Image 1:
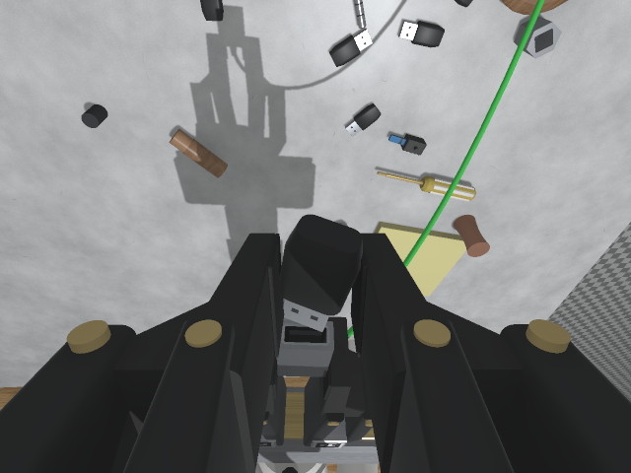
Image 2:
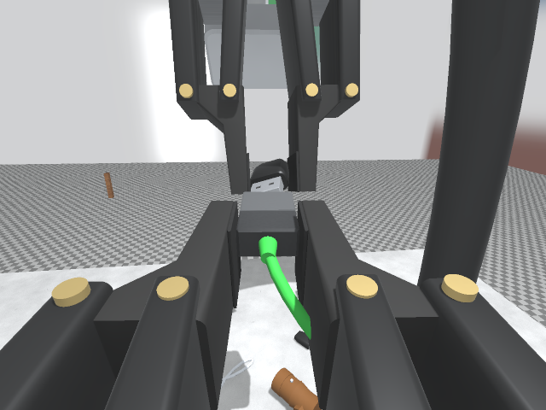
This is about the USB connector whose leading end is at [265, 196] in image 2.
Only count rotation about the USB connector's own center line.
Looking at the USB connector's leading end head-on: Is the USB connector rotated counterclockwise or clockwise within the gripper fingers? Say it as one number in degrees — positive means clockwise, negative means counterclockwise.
-18
